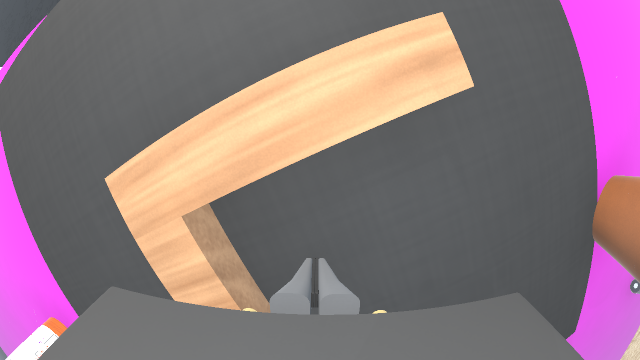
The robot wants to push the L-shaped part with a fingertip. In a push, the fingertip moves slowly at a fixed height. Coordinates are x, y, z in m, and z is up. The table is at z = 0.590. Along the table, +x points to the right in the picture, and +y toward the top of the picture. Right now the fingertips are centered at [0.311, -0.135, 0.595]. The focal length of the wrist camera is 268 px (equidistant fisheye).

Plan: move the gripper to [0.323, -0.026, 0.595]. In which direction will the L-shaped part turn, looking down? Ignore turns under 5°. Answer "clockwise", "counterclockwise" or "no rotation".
counterclockwise

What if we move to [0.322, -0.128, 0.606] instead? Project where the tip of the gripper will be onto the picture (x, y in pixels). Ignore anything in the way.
[343, 263]
